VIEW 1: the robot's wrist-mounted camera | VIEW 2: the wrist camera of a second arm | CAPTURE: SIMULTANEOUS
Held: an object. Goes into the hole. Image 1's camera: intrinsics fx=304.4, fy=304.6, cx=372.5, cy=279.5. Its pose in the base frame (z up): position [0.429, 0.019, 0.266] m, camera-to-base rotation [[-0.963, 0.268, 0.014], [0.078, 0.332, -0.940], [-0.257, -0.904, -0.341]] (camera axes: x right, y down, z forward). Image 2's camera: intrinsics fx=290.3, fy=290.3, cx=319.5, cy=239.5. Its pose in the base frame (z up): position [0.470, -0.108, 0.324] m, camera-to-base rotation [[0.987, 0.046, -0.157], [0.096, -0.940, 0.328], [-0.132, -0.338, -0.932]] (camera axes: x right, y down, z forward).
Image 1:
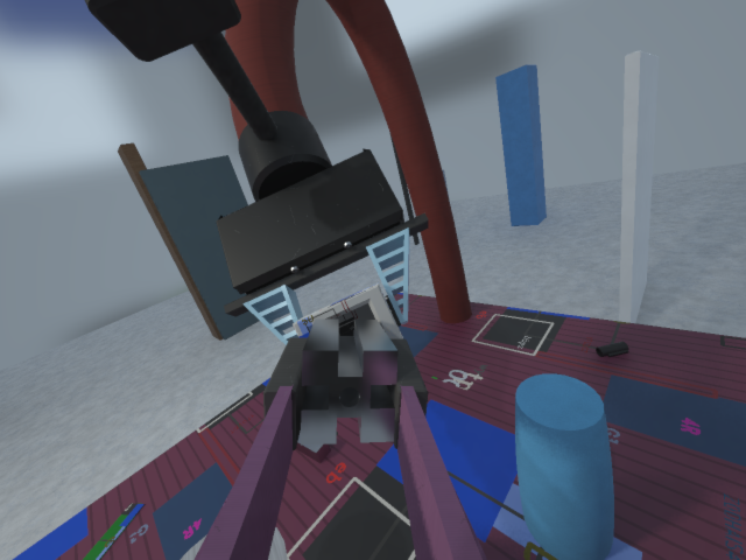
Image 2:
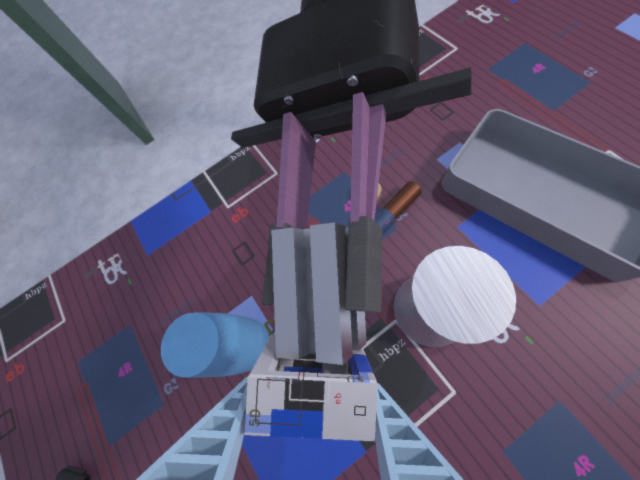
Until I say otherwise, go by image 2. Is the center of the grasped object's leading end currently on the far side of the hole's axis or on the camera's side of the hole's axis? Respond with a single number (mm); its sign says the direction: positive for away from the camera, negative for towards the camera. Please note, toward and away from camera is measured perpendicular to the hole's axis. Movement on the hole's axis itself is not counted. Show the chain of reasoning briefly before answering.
Image 2: leading end at [323, 350], hole at [314, 355]
Image 1: leading end at [345, 349], hole at [352, 344]
Let g be the gap along the axis, d the offset away from image 2's camera, and s the offset to the right in image 2
s ≈ 3.9 mm
In image 2 it looks 2.3 mm out along the axis: 0.94 g + 0.35 d - 0.01 s = 2.3
In image 1 it looks 3.3 mm out along the axis: 0.25 g + 0.74 d + 0.62 s = 3.3
Solving: g = 2.3 mm, d = 0.4 mm
So: 0.4
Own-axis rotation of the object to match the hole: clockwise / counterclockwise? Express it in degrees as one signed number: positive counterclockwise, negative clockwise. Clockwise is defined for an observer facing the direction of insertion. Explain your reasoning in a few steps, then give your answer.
Across its leading end, its midline runs from [294, 347] to [355, 353]
Matched to the hole, that would run from [289, 352] to [357, 348]
So it's rolled about 26° clockwise
So: 26
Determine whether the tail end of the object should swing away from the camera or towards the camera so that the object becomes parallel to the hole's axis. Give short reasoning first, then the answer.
If it were straight, the object would be seen about 70° from end-on
It's seen about 74° from end-on
Its tail end leans 74 - 70 = 4° away from the camera, so its leading end points towards the camera
So: towards
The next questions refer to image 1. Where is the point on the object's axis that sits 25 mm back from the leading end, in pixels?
[347, 366]
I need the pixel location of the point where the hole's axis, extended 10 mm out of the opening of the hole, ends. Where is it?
[351, 349]
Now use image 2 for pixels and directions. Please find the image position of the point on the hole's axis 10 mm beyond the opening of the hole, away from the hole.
[315, 332]
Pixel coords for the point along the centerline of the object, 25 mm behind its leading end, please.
[320, 293]
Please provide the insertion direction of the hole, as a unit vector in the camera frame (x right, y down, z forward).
[-0.05, 1.00, -0.02]
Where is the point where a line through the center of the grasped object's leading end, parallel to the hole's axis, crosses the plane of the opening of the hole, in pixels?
[323, 355]
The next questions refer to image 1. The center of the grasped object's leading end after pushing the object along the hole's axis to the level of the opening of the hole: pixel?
[346, 348]
